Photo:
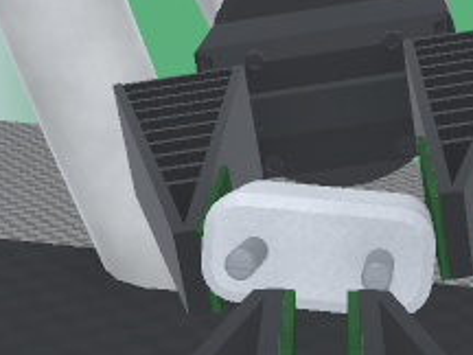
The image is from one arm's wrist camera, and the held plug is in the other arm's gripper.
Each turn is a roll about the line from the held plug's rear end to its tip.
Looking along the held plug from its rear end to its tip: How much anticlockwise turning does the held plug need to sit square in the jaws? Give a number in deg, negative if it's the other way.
-13.8
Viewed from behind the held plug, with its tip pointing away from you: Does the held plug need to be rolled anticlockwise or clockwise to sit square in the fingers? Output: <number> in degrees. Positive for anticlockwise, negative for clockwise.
-13.8
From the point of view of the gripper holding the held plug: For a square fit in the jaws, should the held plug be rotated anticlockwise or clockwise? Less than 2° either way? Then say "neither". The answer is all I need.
Clockwise
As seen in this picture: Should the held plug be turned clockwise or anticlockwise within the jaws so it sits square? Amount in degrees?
Anticlockwise, 13.8°
